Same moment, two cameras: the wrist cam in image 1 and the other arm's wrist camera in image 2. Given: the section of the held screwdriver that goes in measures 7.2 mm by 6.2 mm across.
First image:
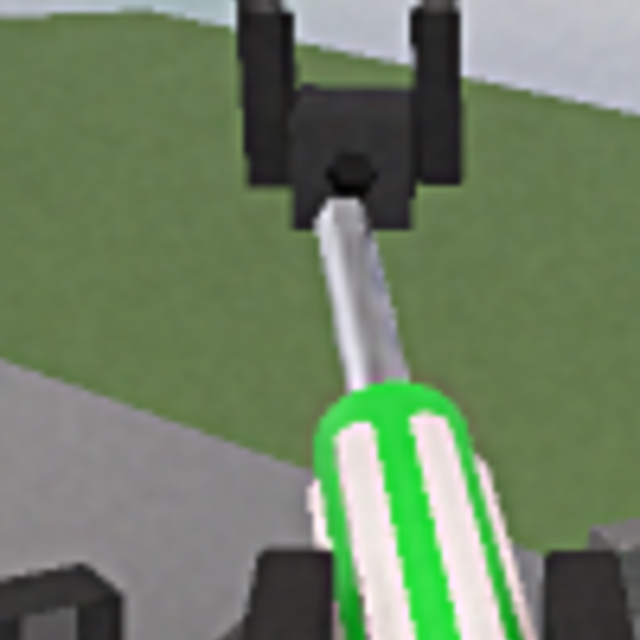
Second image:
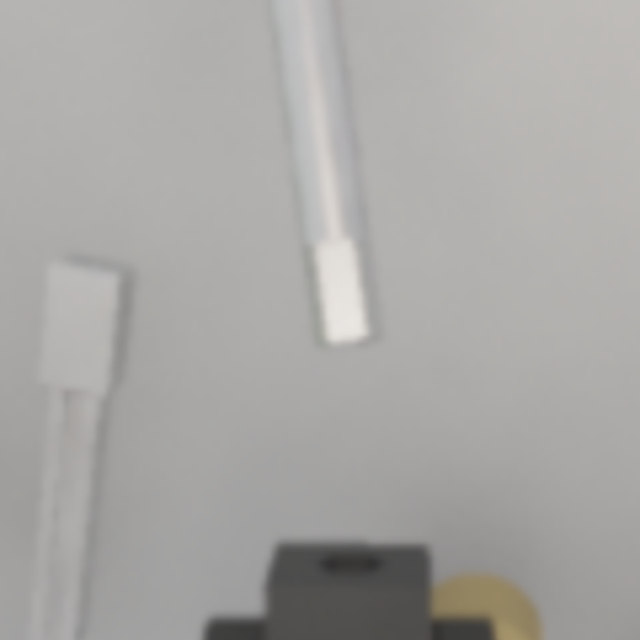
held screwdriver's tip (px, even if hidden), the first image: (342, 219)
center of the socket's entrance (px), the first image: (351, 175)
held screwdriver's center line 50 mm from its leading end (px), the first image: (387, 431)
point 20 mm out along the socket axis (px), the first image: (343, 212)
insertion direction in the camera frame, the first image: [-0.05, -0.43, 0.90]
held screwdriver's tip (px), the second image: (350, 344)
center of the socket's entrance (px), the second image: (350, 564)
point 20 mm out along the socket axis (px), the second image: (350, 378)
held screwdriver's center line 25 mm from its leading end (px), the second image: (315, 94)
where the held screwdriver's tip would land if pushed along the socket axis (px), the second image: (350, 564)
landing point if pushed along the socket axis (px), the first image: (351, 174)

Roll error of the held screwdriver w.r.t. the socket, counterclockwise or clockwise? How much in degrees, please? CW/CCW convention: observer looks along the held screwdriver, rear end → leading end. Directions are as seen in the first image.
Can't tell exactly from this view: somewhere between 17 deg clockwise and 13 deg counterclockwise. I'd look again from closer, or from another side.

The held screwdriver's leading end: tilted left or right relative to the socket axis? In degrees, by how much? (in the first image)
left, 8 deg

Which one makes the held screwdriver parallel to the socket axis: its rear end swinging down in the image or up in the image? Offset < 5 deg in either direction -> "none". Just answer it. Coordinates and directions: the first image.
up

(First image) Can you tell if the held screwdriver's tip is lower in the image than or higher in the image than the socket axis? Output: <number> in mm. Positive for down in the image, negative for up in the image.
-0.1
